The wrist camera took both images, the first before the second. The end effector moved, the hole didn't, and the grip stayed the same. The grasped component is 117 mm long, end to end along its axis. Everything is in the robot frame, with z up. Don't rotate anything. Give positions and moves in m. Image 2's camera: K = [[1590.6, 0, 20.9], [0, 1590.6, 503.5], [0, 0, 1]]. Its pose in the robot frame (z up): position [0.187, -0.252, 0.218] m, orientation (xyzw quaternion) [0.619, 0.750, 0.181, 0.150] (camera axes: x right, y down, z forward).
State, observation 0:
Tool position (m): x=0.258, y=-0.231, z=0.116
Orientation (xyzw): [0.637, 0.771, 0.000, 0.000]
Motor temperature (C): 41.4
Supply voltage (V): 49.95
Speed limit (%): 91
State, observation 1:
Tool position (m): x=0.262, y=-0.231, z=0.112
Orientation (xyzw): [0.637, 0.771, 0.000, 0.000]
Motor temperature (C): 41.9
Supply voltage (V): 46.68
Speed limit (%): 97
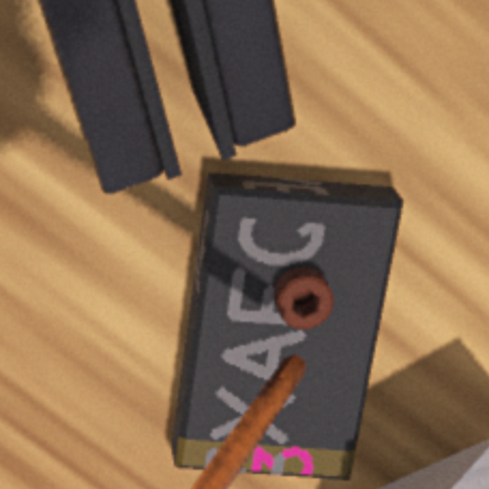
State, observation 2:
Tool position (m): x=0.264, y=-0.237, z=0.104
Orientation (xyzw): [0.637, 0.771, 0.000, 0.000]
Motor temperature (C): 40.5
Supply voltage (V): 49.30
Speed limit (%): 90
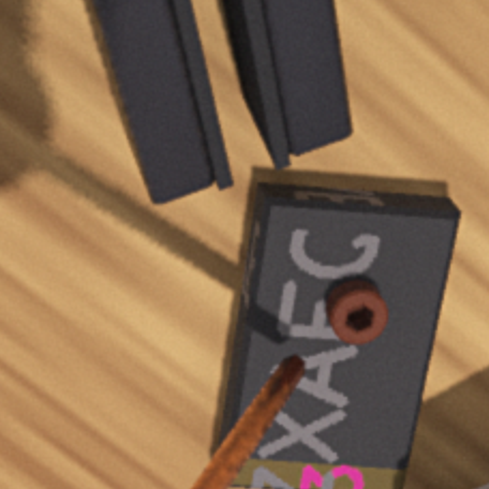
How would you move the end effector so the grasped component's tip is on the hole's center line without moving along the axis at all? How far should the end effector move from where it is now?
x=-0.007, y=0.008, z=0.000

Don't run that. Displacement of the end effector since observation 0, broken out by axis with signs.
x=0.006, y=-0.006, z=-0.012
